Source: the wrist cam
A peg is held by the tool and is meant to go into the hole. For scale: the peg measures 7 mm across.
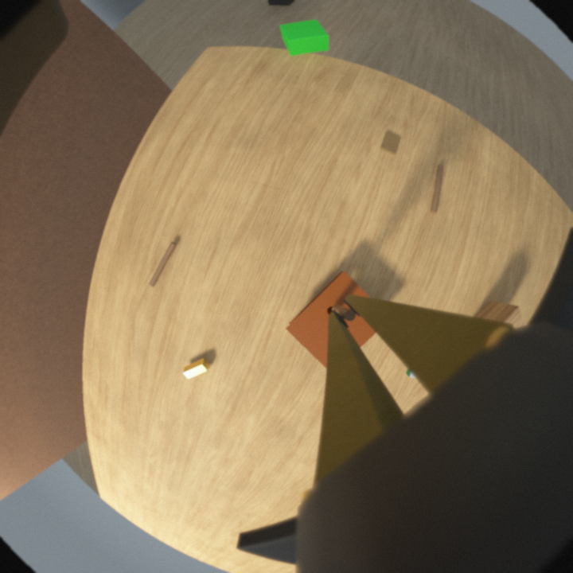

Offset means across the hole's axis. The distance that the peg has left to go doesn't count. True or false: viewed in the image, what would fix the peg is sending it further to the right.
False
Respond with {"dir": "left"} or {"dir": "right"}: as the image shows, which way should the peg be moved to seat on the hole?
{"dir": "left"}
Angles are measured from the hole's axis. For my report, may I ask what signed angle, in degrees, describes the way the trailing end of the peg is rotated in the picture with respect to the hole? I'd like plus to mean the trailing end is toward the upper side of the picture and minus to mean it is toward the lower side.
+5°
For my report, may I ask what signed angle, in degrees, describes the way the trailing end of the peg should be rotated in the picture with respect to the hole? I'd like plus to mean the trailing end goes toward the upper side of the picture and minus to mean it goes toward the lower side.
-5°
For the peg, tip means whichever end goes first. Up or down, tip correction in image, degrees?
Up 5°
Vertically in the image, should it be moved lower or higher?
Lower
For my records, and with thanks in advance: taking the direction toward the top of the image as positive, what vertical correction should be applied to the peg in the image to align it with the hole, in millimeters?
-2.3 mm
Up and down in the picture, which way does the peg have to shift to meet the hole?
Down
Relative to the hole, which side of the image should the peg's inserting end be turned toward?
Right
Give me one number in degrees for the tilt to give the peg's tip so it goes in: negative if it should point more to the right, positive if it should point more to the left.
-4°
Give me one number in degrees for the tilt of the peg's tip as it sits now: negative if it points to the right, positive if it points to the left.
+4°
